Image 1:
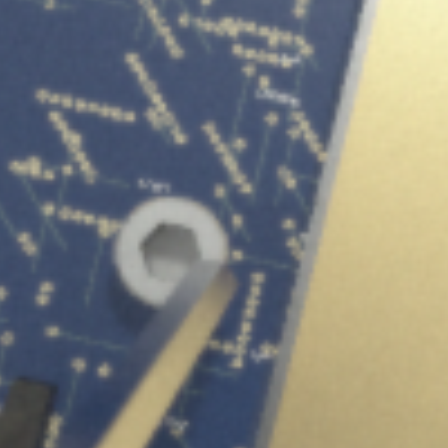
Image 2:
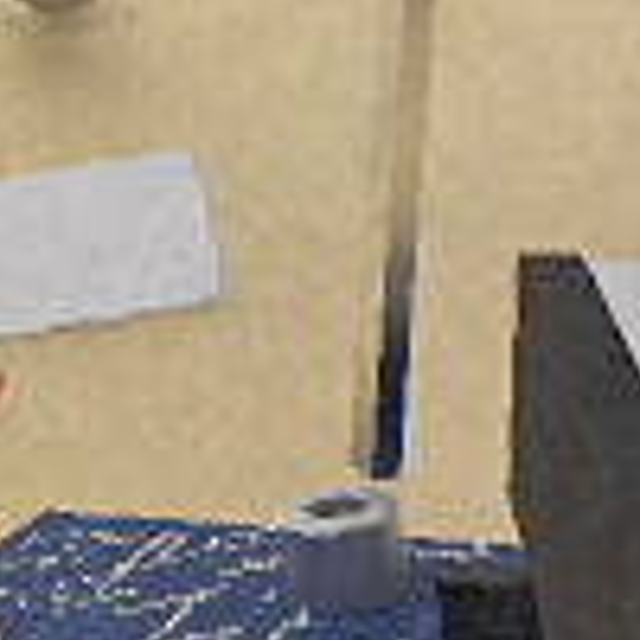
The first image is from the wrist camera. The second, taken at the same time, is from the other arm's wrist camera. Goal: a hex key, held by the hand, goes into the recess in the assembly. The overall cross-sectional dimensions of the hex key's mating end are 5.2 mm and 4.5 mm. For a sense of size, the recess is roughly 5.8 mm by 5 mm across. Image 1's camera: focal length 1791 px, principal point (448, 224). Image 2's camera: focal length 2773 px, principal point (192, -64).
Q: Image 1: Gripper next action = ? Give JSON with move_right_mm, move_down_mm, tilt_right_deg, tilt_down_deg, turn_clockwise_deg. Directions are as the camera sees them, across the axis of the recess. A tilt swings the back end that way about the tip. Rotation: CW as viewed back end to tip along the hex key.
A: {"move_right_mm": -3.8, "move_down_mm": -2.9, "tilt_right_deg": 5, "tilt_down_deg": -13, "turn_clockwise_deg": 13}
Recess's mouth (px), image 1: (170, 252)
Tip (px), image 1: (211, 283)
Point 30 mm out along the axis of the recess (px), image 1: (143, 237)
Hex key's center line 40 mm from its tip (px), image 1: (131, 403)
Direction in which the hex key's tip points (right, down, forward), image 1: [0.01, -0.17, 0.98]
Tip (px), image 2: (378, 468)
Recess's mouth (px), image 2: (336, 505)
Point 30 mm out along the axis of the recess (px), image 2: (285, 161)
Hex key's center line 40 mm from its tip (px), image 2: (408, 25)
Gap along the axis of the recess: 0.0017 m
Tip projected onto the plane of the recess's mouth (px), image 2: (381, 487)
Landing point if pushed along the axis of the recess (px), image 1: (211, 284)
